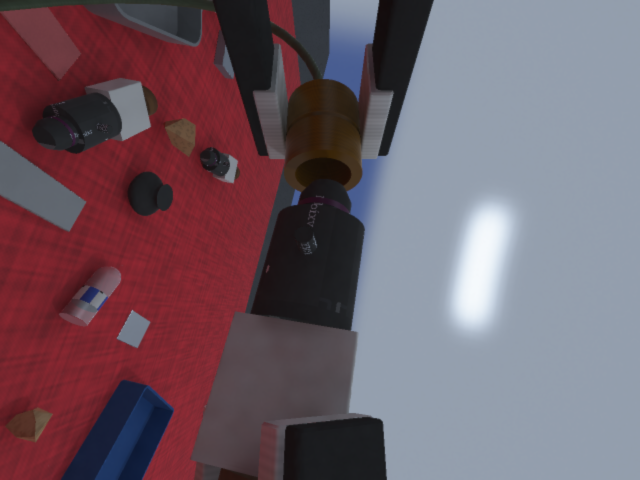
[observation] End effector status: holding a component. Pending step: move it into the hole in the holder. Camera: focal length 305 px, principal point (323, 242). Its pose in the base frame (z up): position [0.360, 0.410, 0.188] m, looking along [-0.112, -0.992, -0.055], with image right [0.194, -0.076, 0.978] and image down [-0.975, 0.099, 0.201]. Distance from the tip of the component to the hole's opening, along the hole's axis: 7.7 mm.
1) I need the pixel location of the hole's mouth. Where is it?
(323, 175)
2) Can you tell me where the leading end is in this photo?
(327, 190)
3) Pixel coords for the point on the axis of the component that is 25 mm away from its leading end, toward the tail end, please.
(314, 256)
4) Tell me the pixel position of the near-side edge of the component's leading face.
(328, 179)
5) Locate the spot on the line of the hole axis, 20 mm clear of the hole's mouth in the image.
(323, 225)
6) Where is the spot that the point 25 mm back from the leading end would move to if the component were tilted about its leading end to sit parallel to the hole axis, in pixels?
(328, 258)
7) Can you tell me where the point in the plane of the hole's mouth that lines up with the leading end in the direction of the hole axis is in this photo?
(327, 172)
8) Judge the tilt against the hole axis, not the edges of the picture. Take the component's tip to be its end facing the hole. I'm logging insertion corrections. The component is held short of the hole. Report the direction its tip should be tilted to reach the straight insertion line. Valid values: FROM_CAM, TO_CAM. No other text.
TO_CAM
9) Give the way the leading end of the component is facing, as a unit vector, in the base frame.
[0.86, -0.52, -0.03]
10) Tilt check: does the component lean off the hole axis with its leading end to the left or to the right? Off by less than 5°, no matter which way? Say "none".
right
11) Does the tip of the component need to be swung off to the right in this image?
No.
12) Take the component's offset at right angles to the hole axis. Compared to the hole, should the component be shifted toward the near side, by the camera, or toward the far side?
Toward the far side, 2.1 mm.
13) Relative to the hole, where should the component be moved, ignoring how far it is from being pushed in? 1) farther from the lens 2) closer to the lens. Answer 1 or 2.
1
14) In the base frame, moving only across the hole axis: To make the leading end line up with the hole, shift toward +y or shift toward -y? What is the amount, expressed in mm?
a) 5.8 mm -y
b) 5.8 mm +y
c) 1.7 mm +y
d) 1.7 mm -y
d
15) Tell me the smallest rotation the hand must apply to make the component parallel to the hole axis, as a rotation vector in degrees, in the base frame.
[5, 9, 2]
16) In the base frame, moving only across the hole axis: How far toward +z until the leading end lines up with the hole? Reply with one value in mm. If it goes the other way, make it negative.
-1.5
